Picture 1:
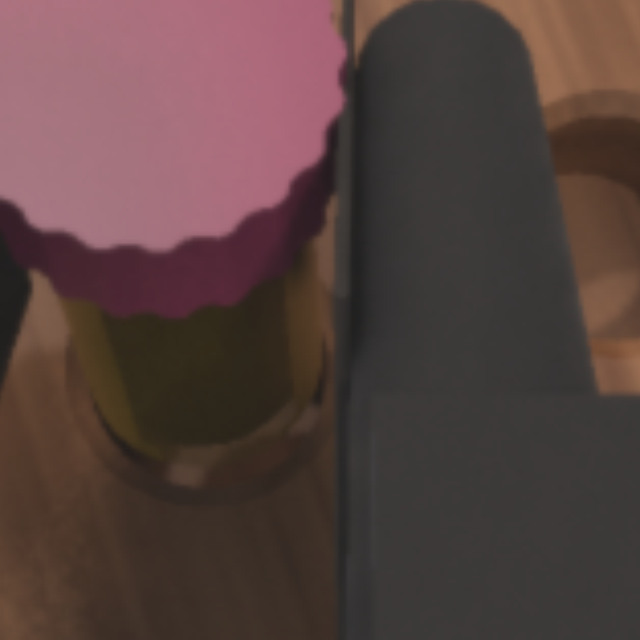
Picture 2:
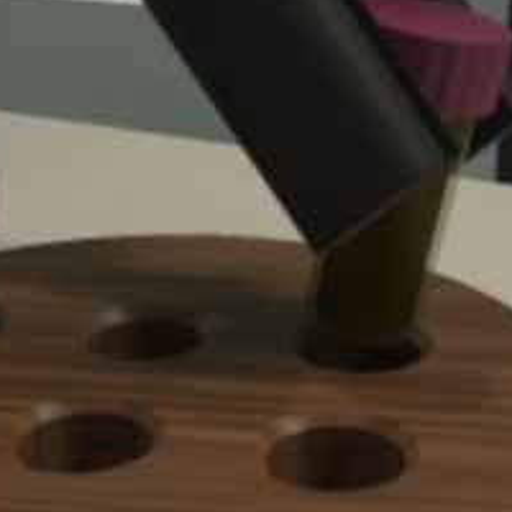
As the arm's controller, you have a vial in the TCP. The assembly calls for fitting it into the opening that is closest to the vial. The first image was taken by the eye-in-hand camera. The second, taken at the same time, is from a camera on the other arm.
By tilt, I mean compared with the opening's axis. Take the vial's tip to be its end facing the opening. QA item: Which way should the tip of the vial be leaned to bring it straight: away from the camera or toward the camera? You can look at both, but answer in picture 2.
The tip should be leaned 2° toward the camera.
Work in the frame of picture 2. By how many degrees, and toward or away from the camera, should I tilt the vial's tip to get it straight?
2 degrees, toward the camera.
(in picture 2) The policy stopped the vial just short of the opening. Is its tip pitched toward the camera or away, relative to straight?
Its tip is pitched away from the camera.
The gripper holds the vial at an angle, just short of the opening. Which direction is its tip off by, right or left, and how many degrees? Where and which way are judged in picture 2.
Left, 11 degrees
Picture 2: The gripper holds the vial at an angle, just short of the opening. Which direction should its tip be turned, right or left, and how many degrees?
Right, 11 degrees
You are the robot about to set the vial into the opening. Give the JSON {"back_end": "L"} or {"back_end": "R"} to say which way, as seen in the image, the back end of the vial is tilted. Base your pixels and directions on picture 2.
{"back_end": "R"}
